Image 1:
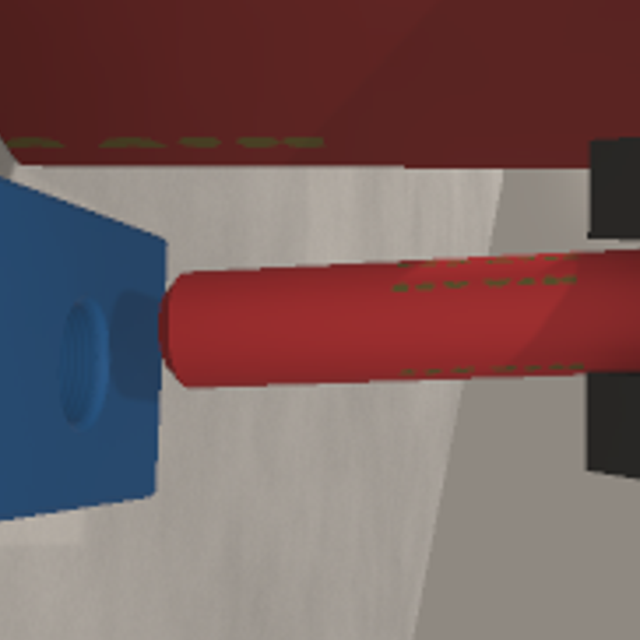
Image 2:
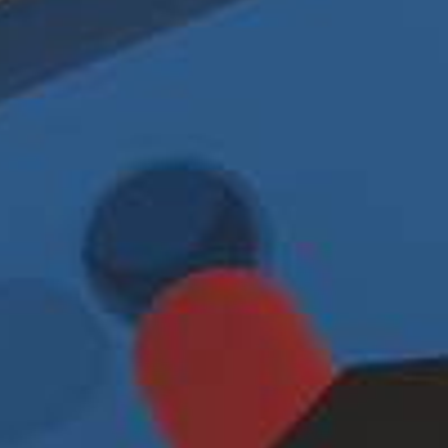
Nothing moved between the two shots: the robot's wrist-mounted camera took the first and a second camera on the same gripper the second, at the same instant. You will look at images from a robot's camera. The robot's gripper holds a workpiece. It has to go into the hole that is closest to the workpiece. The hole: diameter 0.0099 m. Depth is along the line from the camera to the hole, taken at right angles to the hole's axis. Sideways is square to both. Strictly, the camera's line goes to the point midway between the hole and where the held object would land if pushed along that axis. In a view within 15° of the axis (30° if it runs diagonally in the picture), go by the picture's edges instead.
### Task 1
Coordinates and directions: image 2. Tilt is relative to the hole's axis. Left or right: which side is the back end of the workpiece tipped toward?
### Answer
Right
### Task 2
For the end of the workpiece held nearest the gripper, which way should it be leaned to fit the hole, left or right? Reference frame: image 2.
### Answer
left
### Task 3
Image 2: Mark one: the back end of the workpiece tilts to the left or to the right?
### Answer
right
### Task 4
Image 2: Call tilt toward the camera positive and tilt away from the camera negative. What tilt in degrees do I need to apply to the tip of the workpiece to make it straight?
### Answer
-3.7°
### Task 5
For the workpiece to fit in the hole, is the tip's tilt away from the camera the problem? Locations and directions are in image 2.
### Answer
No
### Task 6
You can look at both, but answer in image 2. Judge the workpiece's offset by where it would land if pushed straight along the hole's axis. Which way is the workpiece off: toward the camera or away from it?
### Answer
Away from the camera, 2.9 mm.
